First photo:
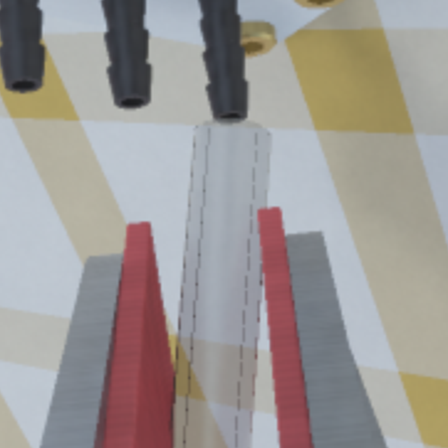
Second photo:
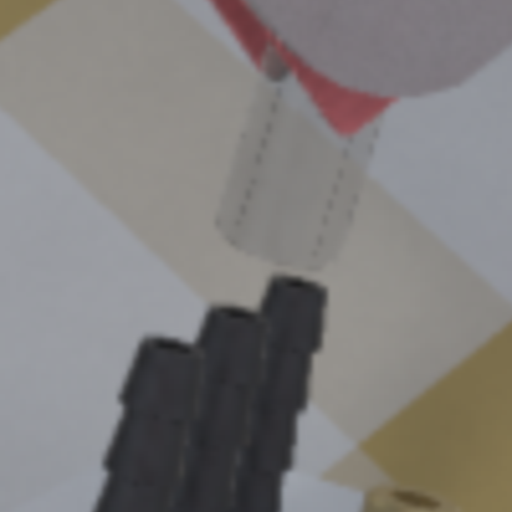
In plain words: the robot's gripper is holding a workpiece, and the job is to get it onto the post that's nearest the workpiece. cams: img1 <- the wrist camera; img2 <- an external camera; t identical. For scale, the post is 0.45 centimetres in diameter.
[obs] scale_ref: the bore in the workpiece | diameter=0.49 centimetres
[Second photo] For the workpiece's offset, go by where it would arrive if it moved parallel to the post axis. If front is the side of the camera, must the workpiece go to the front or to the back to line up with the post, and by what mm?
To the back, 0.6 mm.

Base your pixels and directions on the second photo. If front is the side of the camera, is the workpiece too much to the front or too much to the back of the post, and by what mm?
Too much to the front, 0.6 mm.

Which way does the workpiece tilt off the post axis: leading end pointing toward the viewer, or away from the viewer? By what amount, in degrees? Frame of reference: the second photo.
away, 9°

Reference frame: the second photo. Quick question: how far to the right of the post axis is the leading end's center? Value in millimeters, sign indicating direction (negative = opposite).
-1.9

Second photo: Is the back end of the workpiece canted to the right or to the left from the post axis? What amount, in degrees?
right, 3°

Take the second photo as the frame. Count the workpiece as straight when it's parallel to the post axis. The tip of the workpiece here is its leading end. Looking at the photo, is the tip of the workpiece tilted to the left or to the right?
To the left.

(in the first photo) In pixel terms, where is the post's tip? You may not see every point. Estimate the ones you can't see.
(230, 117)

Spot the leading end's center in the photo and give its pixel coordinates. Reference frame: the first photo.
(233, 131)

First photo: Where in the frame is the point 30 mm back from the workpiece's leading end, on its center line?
(210, 432)

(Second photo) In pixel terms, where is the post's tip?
(299, 283)

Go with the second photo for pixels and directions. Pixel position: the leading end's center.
(276, 241)

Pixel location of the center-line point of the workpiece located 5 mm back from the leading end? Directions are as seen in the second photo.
(300, 163)

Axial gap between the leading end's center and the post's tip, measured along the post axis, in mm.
2.2 mm

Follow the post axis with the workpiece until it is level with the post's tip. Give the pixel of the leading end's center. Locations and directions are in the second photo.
(267, 278)

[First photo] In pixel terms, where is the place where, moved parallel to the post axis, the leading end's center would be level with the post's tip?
(230, 110)
